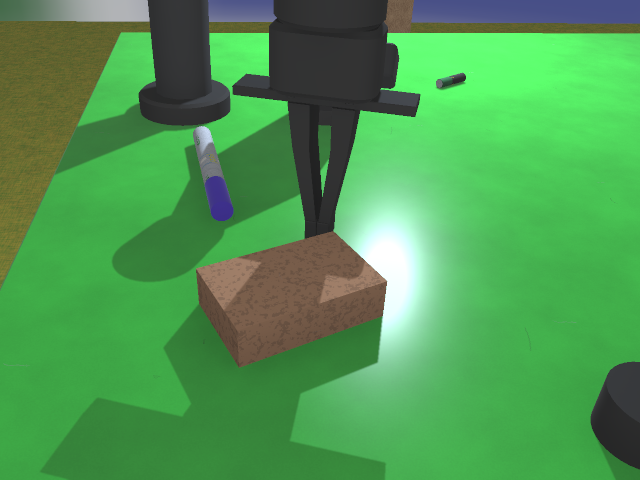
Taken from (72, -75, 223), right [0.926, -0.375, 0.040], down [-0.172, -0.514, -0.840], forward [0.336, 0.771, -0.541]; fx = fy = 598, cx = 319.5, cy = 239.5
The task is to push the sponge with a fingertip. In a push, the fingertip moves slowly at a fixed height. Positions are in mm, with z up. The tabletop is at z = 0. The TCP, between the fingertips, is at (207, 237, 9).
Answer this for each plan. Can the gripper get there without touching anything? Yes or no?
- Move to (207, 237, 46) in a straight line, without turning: Yes
